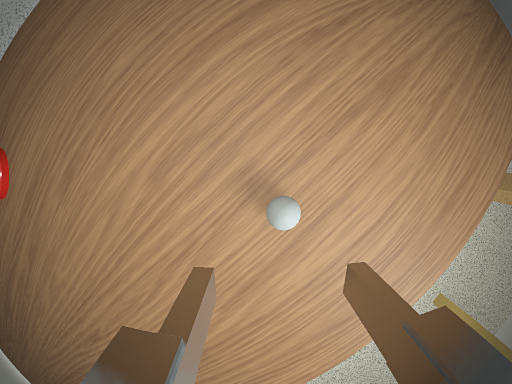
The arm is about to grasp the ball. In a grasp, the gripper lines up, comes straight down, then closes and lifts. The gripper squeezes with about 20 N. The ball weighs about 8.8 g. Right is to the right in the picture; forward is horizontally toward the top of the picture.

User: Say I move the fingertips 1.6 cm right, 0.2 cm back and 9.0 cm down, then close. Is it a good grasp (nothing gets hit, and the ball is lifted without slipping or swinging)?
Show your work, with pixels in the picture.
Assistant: Open fingertips: (250, 232) and (323, 230)
Their height above the table: 1.8 cm
Way in: clear.
The fingers overlap it by 1.0 cm from their tips.
They meet a corner or a slope.
That's too steep for friction to hold.
Answer: No
